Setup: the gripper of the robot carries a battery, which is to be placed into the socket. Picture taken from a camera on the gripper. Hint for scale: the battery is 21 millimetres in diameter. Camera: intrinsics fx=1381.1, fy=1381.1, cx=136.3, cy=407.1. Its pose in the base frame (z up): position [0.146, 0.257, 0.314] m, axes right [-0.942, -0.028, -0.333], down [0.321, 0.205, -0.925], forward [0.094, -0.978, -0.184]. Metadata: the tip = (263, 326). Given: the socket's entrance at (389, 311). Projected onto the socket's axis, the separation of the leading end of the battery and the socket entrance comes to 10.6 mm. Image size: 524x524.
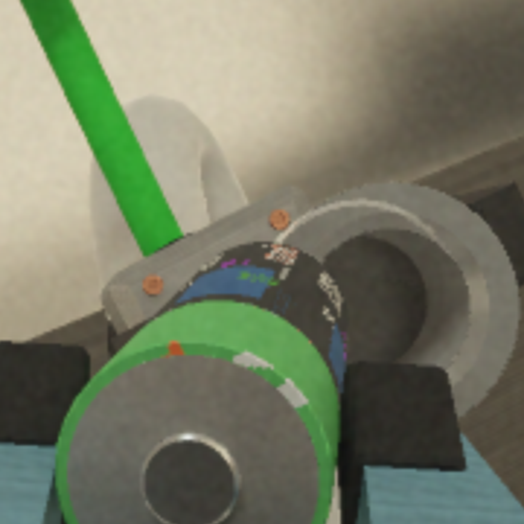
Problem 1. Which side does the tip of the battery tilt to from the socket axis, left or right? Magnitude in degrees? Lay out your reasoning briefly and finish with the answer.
Tip at (263, 326)
50 mm back along its center line: (219, 418)
If it were straight, that would be at (277, 349)
The difference has a component of 57.0 px left
At about 11.44 px/mm, that's 57.0 / 11.44 = 5.0 mm
Its tail end leans asin(5.0 / 50) = 6° that way, so its tip points right
Answer: right, 6°
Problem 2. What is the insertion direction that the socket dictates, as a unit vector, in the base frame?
[0.00, -0.99, -0.11]
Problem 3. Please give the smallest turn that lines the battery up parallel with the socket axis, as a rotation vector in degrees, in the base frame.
[5, -1, 8]
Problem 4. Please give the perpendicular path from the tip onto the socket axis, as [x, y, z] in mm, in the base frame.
[-16.2, 0.5, -3.9]
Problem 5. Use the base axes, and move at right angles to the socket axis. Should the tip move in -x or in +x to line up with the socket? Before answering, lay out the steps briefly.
Move right ≈ 16.6 mm, along [-0.94, 0.04, -0.33]
Move down in the image ≈ -1.6 mm, along [0.33, 0.11, -0.94]
x: 16.6 × -0.94 + -1.6 × 0.33 = -16.1 mm
Answer: -x
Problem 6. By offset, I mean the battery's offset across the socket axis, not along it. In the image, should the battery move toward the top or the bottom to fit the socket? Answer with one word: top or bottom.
top
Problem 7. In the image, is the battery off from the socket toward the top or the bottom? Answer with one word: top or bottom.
bottom
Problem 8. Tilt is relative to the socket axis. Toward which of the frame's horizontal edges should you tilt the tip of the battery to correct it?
Toward the bottom edge
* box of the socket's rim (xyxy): [306, 228, 473, 394]
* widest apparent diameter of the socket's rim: 168 px
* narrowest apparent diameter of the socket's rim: 164 px
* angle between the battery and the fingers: 21°
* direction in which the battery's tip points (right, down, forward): [0.16, -0.22, 0.96]
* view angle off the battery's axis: 10°
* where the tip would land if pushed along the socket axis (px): (261, 323)
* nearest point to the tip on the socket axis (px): (399, 314)
